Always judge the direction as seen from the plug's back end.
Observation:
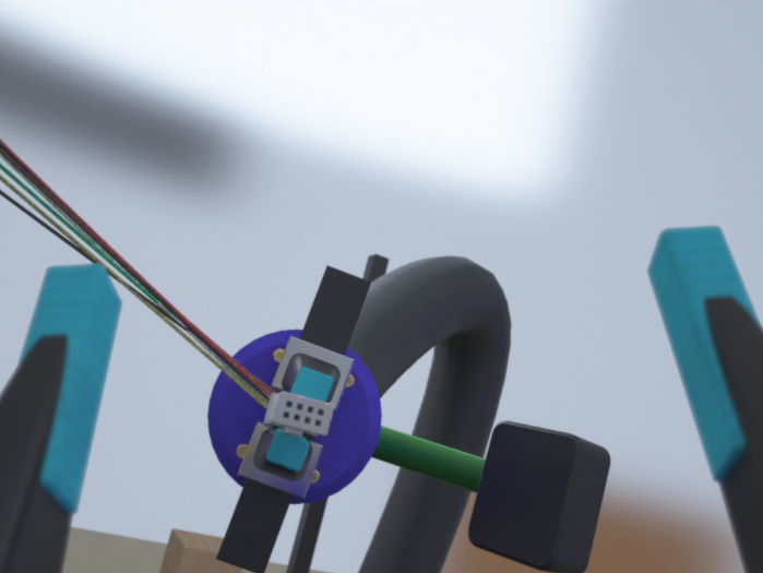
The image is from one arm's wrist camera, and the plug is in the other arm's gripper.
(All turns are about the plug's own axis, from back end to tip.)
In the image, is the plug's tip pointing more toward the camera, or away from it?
toward

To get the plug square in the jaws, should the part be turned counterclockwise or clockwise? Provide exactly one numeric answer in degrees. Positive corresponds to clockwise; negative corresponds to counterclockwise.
-5.6

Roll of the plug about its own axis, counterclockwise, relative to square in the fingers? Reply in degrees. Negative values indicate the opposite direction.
-5.6
